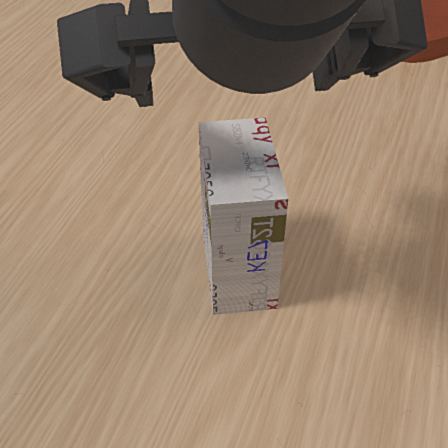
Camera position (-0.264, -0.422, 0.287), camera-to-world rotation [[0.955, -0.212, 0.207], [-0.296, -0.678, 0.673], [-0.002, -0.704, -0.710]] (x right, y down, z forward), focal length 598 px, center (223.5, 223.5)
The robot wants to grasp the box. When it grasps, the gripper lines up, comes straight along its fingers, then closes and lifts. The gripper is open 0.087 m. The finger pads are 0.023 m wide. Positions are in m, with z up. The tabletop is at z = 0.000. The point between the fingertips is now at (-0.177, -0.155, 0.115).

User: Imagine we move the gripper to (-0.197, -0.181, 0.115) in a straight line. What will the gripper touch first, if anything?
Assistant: Nothing
